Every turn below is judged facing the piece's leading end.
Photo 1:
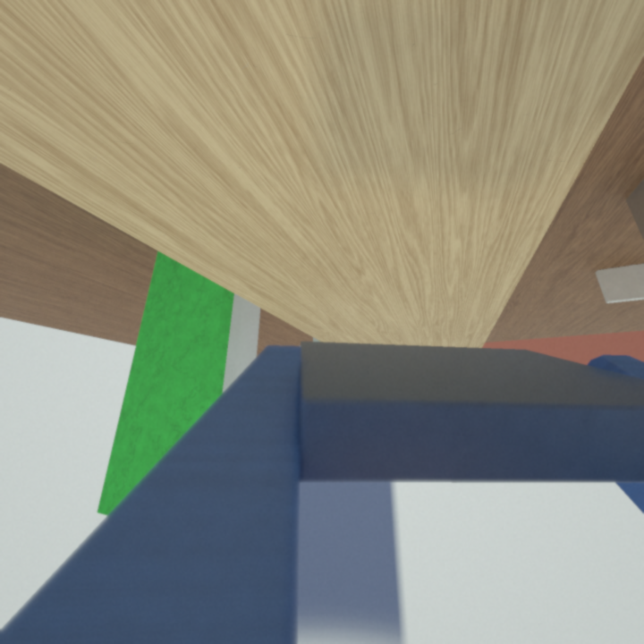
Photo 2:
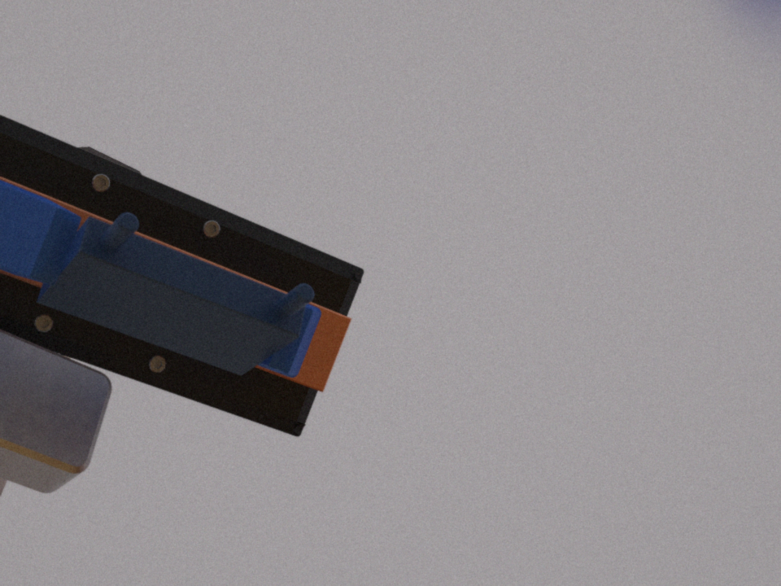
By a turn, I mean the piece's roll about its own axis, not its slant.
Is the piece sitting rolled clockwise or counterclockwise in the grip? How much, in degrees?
0.4° counterclockwise

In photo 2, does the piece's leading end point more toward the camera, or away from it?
toward

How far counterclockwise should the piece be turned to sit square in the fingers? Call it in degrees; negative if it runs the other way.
-0.4
